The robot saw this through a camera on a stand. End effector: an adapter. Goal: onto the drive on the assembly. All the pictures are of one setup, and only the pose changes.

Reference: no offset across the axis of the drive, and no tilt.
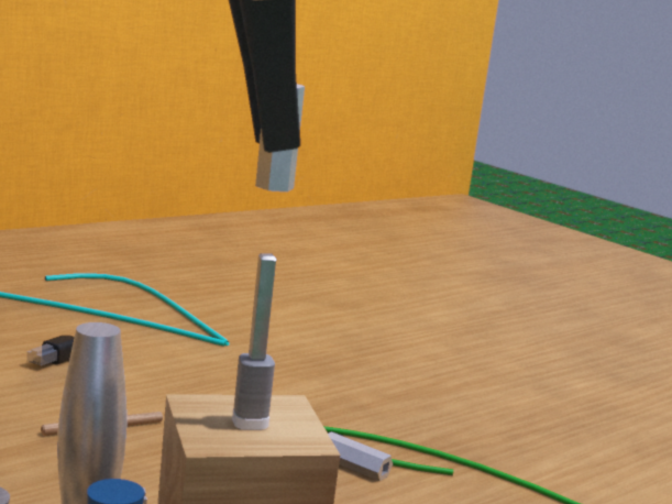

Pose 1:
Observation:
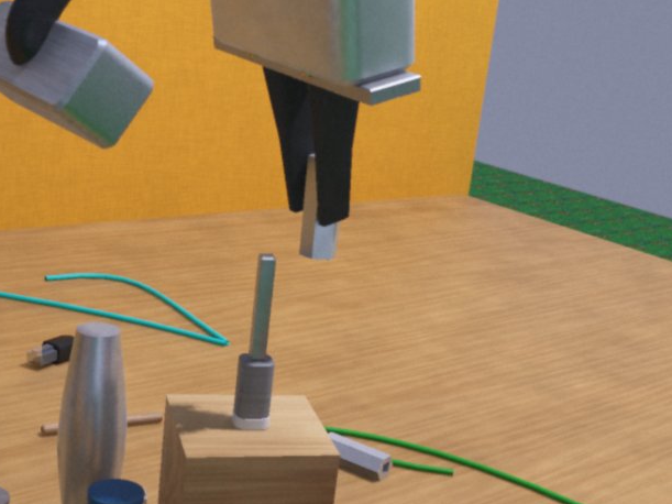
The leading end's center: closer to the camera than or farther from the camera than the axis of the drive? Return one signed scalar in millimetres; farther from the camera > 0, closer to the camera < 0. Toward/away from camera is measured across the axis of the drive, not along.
5.2
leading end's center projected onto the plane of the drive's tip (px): (317, 257)

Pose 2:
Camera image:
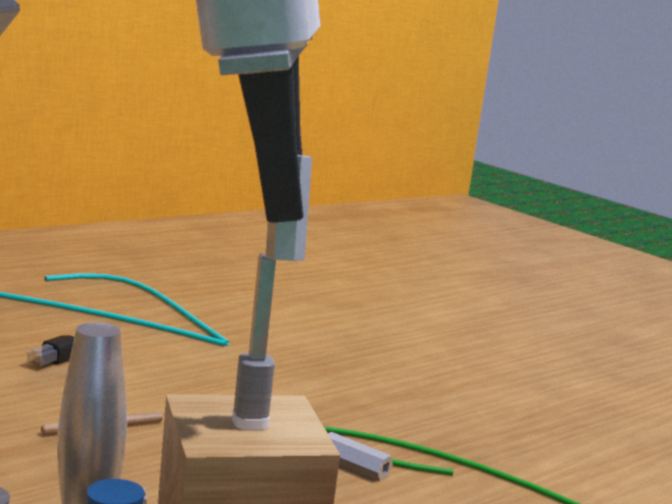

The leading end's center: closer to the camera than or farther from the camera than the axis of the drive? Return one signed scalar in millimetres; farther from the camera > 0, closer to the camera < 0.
-9.6
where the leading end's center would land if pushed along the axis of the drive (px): (284, 263)

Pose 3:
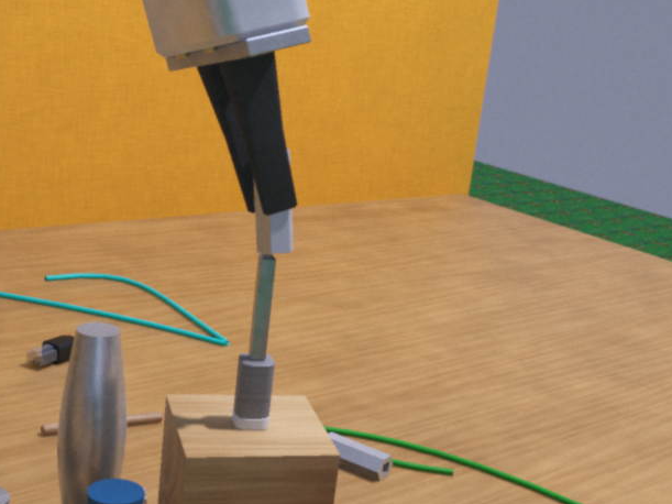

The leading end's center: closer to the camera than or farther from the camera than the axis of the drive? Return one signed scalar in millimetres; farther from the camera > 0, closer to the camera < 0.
-1.6
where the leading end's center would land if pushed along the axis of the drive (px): (274, 257)

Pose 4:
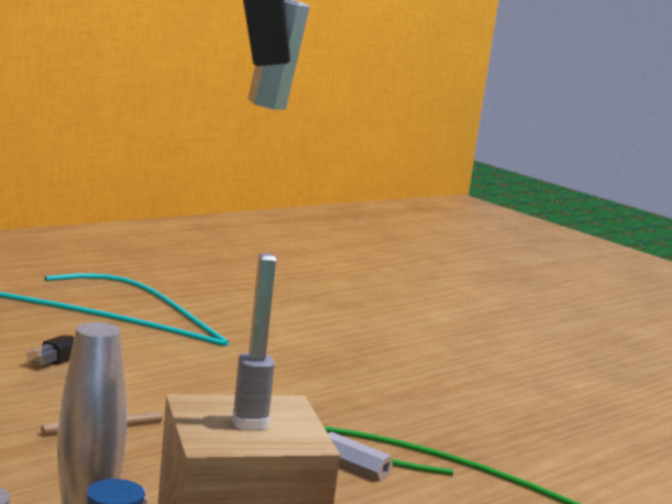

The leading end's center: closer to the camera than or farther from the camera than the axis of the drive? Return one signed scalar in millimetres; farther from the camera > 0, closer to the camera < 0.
6.2
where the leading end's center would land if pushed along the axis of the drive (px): (252, 249)

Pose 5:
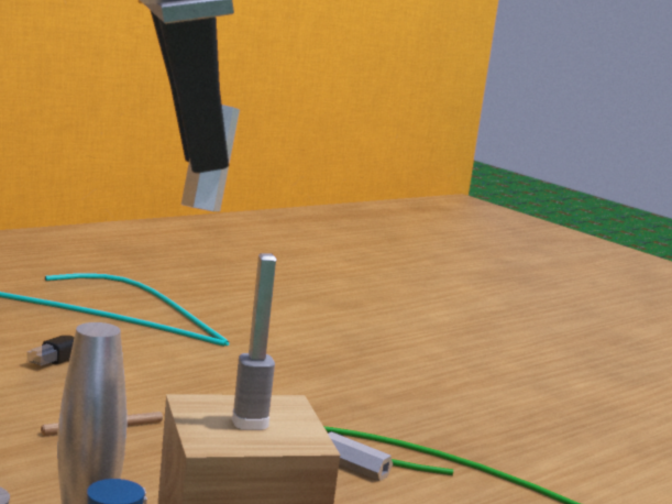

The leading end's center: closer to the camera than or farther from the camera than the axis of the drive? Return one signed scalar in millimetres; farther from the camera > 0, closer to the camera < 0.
-4.6
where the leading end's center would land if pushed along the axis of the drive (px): (196, 251)

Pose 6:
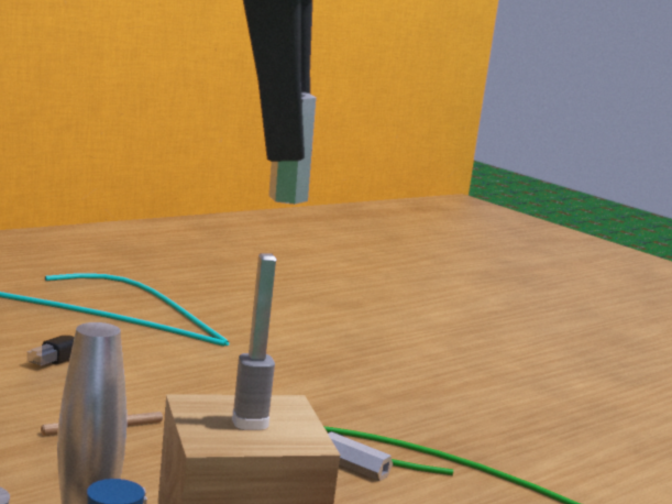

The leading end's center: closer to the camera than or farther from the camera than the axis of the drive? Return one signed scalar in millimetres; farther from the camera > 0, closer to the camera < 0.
-7.2
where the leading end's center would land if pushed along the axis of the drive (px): (281, 261)

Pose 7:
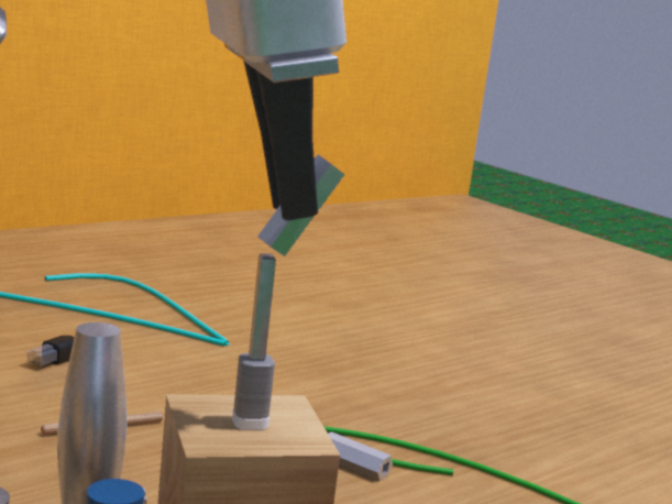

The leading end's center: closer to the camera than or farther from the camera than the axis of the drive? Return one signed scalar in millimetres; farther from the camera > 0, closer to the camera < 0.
-1.1
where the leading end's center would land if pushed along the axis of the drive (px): (270, 256)
